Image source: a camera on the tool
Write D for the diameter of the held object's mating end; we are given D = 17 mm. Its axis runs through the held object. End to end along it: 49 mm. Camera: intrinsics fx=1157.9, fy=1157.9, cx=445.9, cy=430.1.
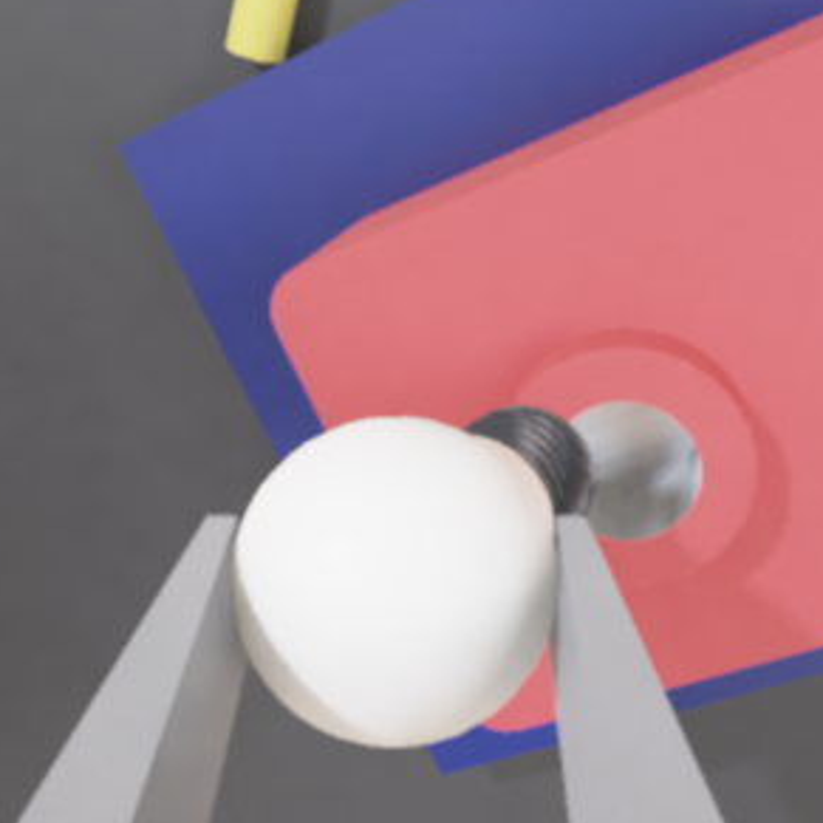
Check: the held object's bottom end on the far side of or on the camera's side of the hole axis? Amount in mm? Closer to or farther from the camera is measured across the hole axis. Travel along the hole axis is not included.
camera's side, 1 mm
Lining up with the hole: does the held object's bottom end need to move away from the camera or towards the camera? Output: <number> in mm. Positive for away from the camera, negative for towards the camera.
1
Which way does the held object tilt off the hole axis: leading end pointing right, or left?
right
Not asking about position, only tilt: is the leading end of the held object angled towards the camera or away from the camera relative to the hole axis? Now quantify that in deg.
away, 4°
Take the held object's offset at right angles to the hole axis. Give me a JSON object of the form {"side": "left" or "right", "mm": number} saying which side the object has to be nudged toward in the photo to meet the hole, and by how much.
{"side": "right", "mm": 11}
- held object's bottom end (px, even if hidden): (528, 473)
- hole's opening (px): (624, 472)
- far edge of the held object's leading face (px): (515, 533)
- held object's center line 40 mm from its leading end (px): (371, 599)
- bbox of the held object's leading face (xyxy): [466, 407, 593, 536]
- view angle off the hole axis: 23°
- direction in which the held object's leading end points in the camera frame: [0.39, -0.23, 0.89]
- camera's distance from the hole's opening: 14.1 cm
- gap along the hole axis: 8 mm
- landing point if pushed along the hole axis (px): (536, 446)
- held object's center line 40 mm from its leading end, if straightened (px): (469, 658)
